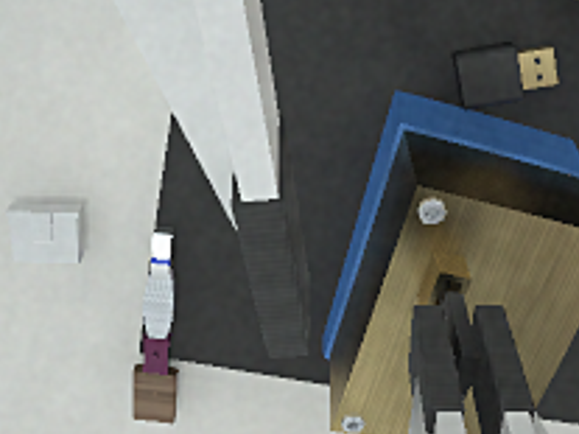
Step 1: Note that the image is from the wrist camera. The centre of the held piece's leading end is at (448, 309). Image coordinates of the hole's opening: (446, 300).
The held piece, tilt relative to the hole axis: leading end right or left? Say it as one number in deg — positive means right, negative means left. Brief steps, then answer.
Leading end at (448, 309)
20 mm back along its center line: (459, 358)
If it were straight, that would be at (459, 358)
The difference has a component of 0.4 px left
At about 4.26 px/mm, that's 0.4 / 4.26 = 0.1 mm
Its back end leans asin(0.1 / 20) = 0° that way
=> 0
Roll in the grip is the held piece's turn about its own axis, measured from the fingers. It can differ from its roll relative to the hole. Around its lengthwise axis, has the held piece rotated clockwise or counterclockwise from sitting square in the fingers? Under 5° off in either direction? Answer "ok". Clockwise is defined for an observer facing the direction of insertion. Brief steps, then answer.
Across its leading end, its midline runs from (440, 307) to (456, 311)
Square in the fingers, that would run from (439, 309) to (457, 309)
So it's rolled about 13° clockwise
=> clockwise
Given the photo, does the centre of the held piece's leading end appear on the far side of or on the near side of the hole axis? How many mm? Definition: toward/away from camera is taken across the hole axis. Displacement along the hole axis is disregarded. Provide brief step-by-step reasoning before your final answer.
Leading end at (448, 309), hole at (446, 300)
Gap along the axis ≈ 2.2 mm
Pushed straight in, it lands at (447, 304)
Its miss has a component of 4.6 px to the far side
Scale that way ≈ 3.2 px/mm
Offset = 4.6 / 3.2 = 1.4 mm
=> 1.4 mm to the far side
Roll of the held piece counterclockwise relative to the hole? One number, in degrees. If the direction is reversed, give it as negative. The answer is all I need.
1
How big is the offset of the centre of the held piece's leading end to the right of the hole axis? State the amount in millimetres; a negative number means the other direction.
0.0
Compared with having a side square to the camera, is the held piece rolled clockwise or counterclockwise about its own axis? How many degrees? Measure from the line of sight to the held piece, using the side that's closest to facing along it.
29° clockwise
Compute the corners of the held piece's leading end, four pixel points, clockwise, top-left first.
(447, 290), (463, 293), (450, 328), (433, 325)
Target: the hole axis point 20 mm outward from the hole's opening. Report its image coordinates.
(457, 348)
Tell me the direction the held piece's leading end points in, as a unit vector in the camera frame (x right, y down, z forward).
[0.00, -0.60, 0.80]
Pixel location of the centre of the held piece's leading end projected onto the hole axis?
(447, 305)
